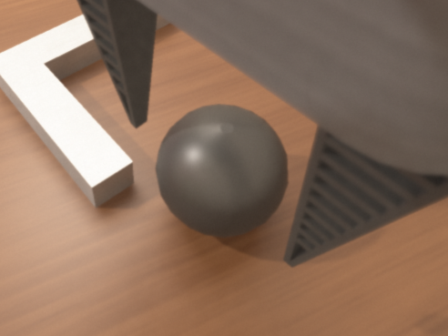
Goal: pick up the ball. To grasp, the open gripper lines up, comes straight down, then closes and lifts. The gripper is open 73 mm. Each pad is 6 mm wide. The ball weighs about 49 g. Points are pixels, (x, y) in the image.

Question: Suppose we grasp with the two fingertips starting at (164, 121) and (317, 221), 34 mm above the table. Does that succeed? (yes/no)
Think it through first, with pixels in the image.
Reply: Way in: clear.
The fingers overlap it by 20 mm from their tips.
Width at the pads: 51 mm
Once gripped, the pads press on it about 10° from head-on.
Weight: about 49 g
Center of mass: (221, 169), 0 mm horizontally from the middle of where it's gripped
The pads can hold that.
Answer: yes
